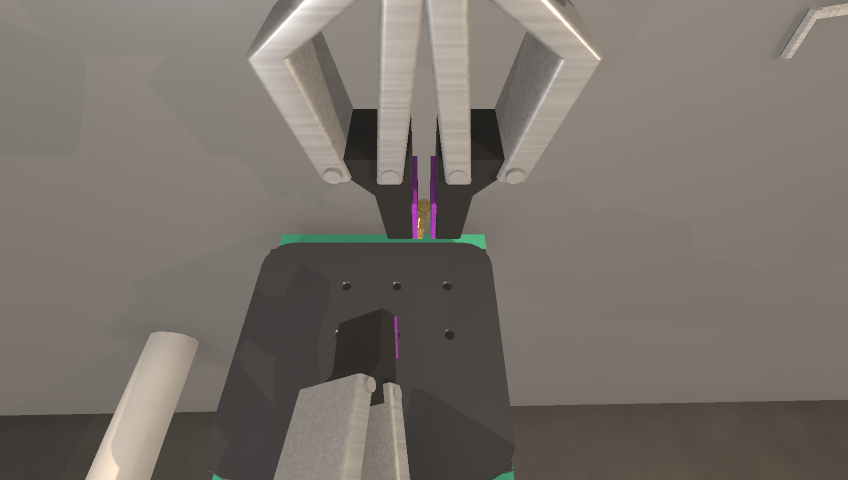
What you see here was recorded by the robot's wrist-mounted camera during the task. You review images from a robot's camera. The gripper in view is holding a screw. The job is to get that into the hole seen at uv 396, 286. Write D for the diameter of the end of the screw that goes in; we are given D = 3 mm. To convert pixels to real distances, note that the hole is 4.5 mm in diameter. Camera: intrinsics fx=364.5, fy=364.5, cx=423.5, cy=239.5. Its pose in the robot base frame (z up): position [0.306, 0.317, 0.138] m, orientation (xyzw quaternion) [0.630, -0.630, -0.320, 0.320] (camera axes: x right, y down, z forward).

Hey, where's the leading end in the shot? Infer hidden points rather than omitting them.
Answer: (419, 236)
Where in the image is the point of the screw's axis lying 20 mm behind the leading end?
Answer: (423, 209)
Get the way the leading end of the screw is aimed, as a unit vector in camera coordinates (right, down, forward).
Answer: [-0.08, 0.45, 0.89]
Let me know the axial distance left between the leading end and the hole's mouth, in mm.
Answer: 52 mm
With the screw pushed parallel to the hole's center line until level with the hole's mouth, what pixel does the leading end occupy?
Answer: (420, 296)
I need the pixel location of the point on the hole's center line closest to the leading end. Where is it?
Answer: (389, 223)
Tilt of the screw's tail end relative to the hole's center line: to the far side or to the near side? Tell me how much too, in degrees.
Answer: near side, 9 deg
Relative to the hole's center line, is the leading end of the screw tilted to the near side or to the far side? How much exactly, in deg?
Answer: far side, 9 deg
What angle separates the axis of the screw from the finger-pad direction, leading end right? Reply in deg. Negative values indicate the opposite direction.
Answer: -4
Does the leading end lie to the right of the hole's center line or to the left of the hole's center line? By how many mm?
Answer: right, 12 mm
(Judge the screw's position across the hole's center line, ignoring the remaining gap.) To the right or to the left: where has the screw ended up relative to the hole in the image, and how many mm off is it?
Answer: To the right, 12 mm
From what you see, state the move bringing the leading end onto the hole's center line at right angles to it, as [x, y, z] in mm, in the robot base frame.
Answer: [0.0, 12.4, -6.3]
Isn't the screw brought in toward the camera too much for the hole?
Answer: Yes
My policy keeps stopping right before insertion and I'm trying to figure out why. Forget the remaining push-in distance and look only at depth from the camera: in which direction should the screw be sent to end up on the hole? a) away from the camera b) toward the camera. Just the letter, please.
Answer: a
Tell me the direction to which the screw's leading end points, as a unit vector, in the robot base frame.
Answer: [-0.98, 0.08, -0.16]
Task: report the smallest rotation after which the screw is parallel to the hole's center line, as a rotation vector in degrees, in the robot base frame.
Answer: [0, 9, 4]
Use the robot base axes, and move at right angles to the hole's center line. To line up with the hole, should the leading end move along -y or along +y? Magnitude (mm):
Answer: +y, 12 mm
